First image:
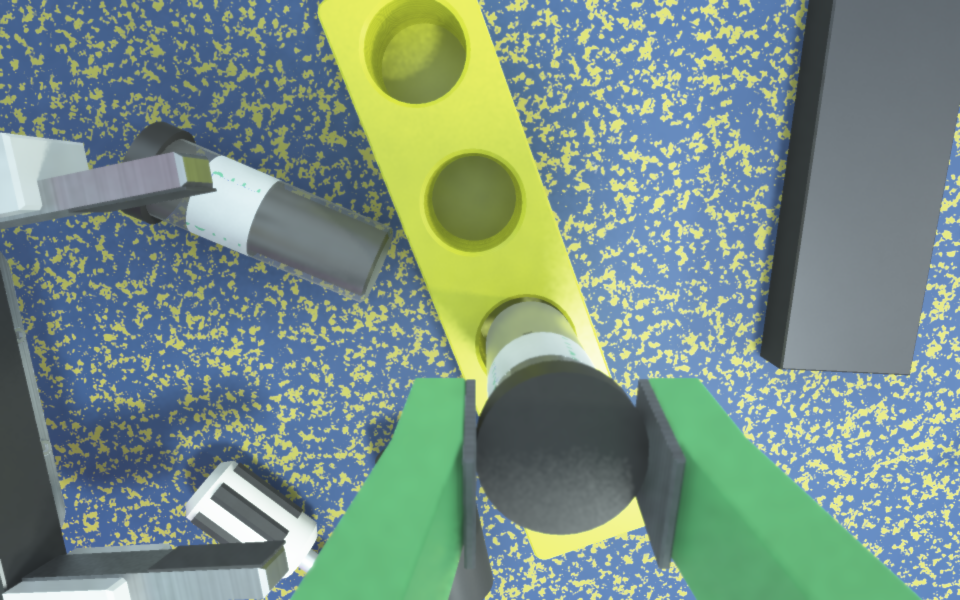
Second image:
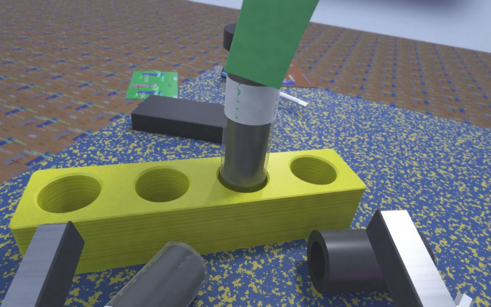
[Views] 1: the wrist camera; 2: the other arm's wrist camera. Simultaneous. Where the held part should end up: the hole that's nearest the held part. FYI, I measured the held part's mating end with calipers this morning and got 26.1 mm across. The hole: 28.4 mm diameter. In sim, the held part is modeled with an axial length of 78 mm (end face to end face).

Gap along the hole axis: 0.2 mm
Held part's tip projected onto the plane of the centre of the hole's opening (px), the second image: (242, 174)
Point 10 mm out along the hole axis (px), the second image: (244, 160)
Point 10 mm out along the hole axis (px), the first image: (528, 353)
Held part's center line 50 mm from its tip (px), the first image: (546, 401)
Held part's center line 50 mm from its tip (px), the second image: (252, 91)
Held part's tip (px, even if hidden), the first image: (529, 343)
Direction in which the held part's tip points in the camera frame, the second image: [-0.09, 0.84, 0.54]
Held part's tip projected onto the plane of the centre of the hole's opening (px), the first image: (529, 343)
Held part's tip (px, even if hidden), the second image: (242, 173)

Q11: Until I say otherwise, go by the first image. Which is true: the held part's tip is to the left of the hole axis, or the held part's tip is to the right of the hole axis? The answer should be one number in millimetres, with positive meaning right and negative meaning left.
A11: 1.1

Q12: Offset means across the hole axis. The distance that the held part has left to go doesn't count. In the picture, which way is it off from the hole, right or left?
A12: right
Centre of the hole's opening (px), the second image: (243, 175)
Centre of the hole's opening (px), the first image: (526, 344)

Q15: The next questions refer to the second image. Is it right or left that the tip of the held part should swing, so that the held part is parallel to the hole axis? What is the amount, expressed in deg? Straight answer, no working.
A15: 0 deg
